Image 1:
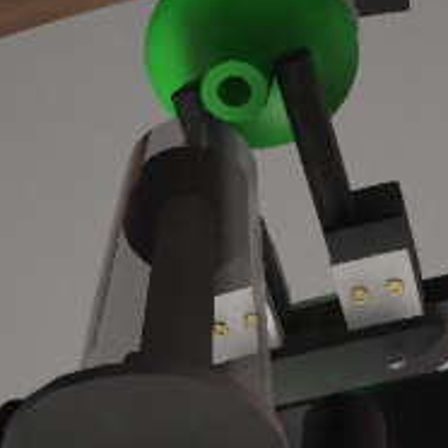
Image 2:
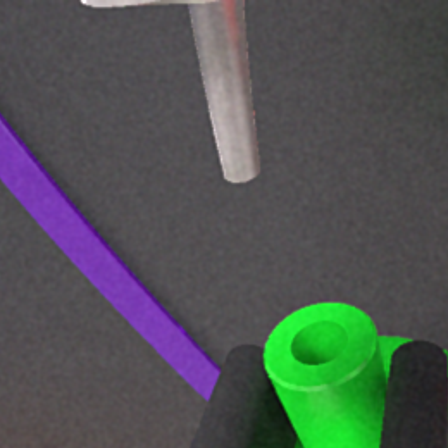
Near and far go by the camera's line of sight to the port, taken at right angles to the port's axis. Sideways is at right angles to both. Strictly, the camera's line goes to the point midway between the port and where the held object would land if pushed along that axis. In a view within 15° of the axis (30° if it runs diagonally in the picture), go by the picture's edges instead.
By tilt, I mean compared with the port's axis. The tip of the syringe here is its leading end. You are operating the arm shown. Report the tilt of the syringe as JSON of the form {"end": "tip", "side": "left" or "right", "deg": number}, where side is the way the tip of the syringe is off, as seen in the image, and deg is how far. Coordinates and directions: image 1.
{"end": "tip", "side": "left", "deg": 7}

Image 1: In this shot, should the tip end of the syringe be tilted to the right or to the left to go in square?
It should be tilted to the right.

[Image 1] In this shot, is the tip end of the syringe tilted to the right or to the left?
It's tilted to the left.

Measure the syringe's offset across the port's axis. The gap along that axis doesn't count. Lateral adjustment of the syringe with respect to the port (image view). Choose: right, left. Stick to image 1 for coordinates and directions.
Right

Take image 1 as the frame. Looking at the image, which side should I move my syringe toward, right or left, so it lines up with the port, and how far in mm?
Right, 4 mm

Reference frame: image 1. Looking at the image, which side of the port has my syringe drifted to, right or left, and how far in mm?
Left, 4 mm

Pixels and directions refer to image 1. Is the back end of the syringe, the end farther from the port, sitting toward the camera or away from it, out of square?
Toward the camera
